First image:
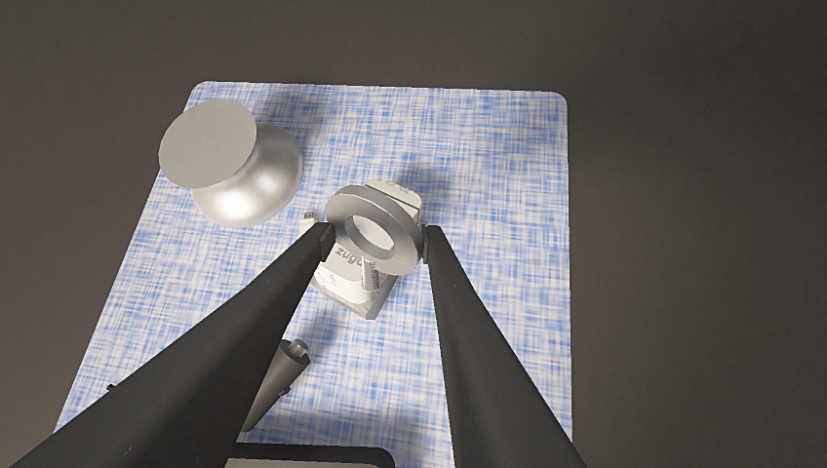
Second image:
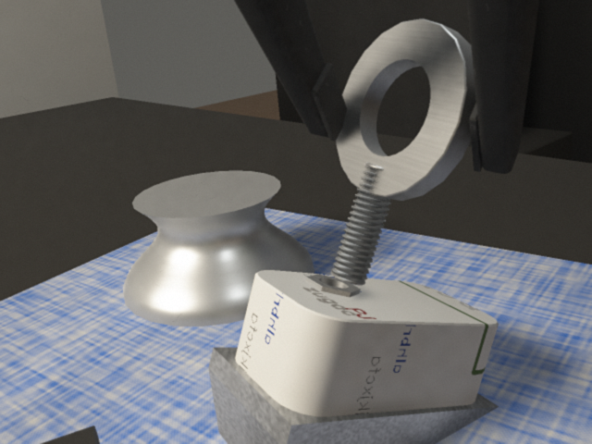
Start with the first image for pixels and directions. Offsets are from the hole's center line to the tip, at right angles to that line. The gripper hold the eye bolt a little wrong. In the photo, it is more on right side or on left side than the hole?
Right side
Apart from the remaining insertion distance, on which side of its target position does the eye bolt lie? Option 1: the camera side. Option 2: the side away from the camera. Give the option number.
1
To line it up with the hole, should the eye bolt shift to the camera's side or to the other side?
the other side
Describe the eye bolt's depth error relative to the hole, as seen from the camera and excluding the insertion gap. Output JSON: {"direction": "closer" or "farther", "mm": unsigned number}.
{"direction": "closer", "mm": 45.3}
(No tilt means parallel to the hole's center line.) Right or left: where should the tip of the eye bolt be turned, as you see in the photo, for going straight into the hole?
right
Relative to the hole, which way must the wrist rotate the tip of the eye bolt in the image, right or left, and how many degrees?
Right, 3 degrees
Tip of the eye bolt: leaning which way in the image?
Left
